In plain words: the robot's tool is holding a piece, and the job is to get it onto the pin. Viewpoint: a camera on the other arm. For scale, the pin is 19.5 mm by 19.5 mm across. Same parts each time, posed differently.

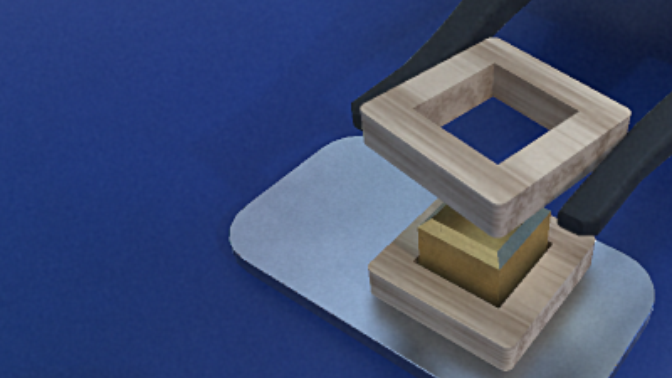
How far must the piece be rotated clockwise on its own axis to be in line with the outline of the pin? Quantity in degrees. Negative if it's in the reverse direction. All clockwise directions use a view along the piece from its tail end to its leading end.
-10.7

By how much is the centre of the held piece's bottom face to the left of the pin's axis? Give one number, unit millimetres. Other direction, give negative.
-1.1

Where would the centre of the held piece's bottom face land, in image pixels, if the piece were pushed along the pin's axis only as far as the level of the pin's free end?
(491, 205)

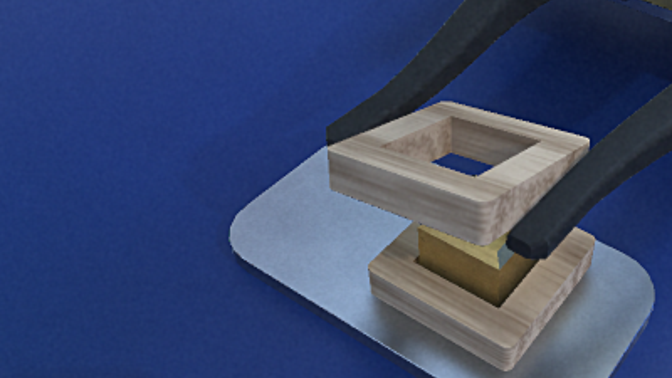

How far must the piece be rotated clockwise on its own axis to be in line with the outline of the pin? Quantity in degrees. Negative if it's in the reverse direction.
-1.8

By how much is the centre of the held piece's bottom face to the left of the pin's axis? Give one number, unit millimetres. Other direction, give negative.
4.9

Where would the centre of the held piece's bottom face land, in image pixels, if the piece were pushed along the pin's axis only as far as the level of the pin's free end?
(460, 220)

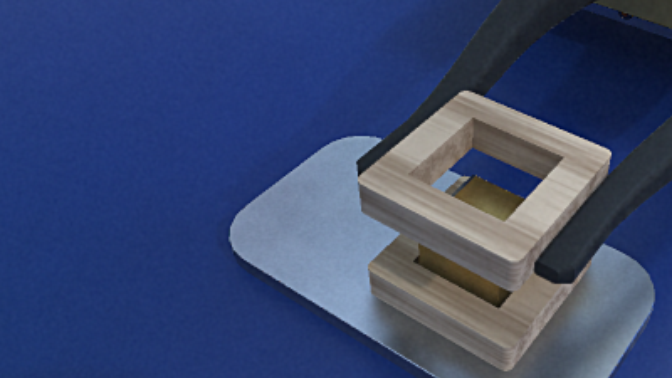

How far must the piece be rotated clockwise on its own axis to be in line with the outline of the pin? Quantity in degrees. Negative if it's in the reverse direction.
0.0

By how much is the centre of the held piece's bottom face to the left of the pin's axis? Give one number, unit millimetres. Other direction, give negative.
0.0

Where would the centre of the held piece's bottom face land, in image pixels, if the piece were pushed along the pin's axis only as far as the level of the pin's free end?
(485, 212)

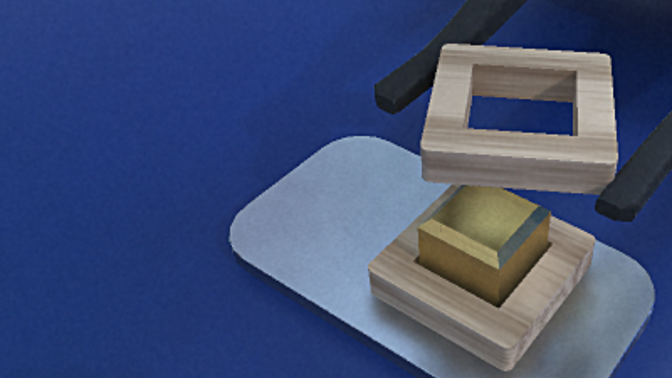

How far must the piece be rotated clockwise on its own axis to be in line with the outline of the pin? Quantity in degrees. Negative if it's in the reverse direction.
29.3

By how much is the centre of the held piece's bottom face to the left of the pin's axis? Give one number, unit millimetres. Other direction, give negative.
-5.9

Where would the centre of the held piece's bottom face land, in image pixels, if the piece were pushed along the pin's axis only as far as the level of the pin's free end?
(517, 171)

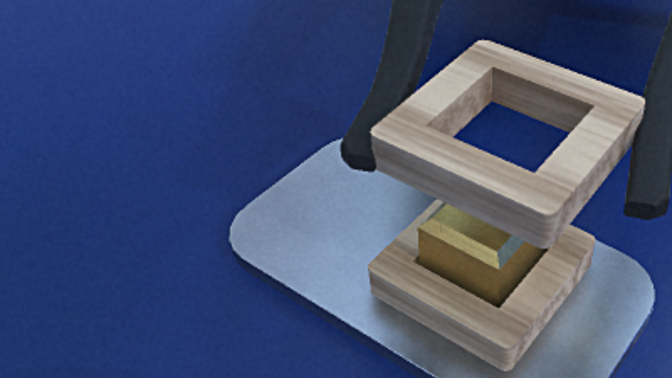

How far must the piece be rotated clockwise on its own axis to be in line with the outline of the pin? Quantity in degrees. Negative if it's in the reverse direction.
1.1

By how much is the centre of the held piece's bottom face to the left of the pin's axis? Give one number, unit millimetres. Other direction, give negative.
-4.0

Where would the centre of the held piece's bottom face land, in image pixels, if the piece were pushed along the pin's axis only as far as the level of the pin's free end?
(505, 223)

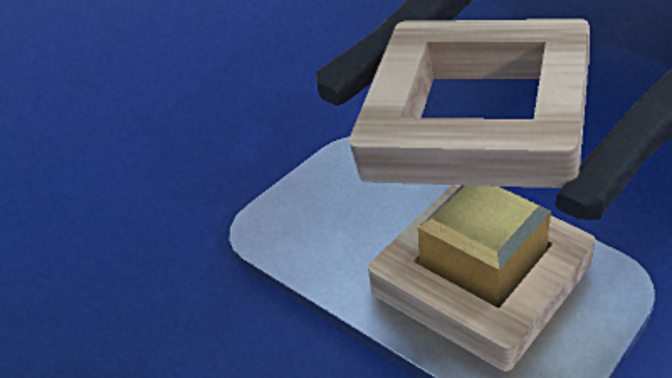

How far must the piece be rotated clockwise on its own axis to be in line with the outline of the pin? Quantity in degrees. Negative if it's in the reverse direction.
25.4

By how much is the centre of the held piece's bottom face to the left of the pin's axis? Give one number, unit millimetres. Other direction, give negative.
1.4

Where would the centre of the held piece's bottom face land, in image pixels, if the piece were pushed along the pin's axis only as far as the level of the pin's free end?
(478, 220)

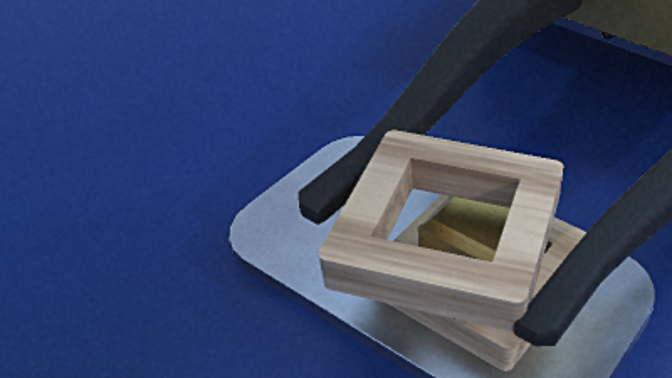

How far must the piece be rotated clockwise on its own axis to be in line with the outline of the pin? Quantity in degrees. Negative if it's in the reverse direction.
19.3

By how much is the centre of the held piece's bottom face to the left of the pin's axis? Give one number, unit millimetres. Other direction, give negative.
7.0

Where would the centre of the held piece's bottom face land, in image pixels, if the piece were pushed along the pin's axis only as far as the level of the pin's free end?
(449, 253)

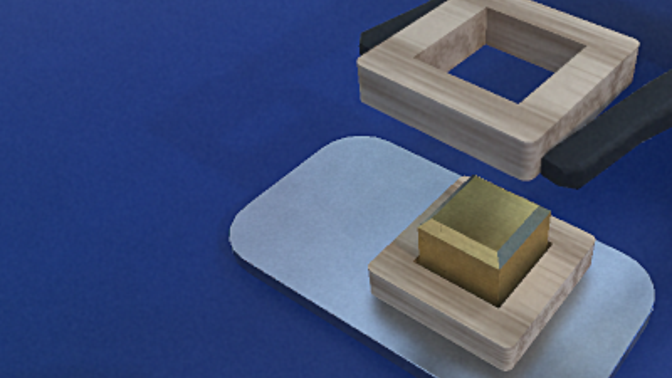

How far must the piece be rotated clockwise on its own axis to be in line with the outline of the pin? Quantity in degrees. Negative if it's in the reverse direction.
-1.8

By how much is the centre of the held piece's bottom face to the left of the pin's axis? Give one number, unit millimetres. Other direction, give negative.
-1.5

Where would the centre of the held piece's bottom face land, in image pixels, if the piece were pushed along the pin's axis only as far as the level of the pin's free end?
(493, 203)
